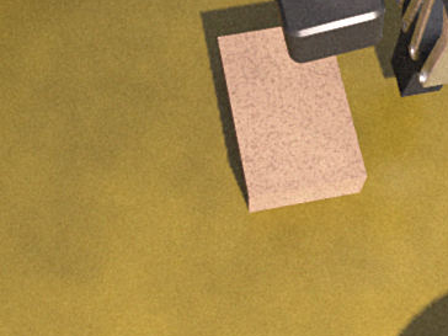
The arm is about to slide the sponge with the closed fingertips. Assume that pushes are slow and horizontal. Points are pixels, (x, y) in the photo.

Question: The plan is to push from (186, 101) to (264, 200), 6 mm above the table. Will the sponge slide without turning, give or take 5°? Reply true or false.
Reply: false
